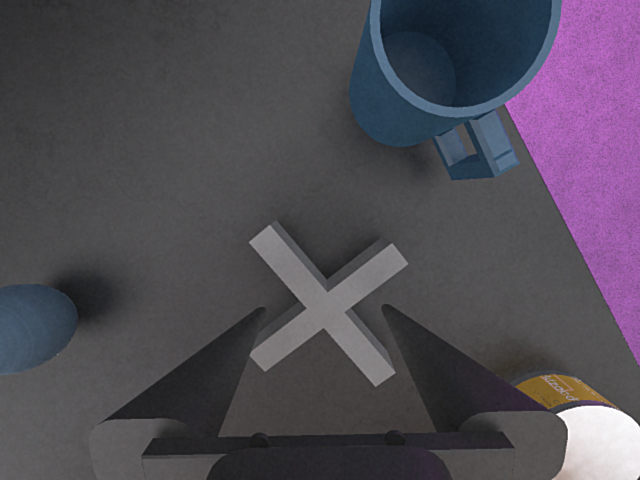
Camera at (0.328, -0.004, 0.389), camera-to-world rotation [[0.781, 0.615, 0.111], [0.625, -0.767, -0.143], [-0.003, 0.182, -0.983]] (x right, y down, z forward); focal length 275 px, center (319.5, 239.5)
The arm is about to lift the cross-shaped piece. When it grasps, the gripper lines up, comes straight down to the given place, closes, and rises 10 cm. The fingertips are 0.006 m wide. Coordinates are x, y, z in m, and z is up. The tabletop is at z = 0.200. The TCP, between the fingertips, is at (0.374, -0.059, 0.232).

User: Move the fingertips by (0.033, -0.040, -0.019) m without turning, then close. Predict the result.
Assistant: A finger hits the cross-shaped piece on the way in.

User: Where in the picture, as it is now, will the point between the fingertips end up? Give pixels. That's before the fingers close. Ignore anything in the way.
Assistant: (323, 366)

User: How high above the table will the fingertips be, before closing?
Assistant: 0.013 m

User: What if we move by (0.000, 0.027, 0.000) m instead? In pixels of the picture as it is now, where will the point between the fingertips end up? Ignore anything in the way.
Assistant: (352, 275)

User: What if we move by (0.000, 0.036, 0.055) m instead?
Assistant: (382, 303)
